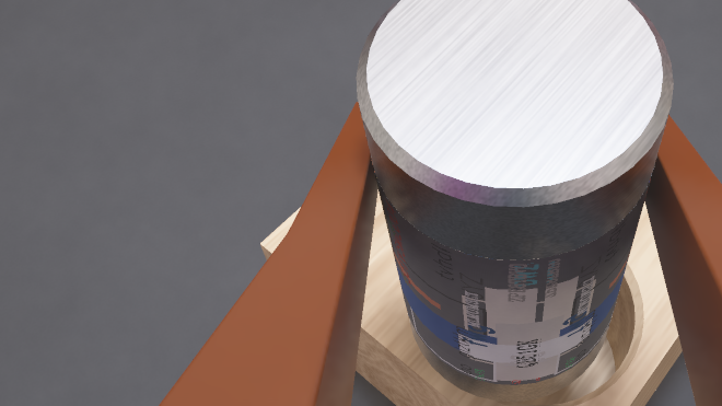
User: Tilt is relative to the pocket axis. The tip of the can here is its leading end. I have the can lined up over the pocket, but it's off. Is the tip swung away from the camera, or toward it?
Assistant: Away from the camera.
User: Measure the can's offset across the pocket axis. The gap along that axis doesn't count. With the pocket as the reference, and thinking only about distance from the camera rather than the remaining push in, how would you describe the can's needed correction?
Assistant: Further from the camera
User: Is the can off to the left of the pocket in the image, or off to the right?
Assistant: It's off to the left.
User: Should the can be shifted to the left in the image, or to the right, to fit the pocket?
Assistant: It should be shifted to the right.
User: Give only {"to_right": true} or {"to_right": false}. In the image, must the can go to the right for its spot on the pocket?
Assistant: {"to_right": true}
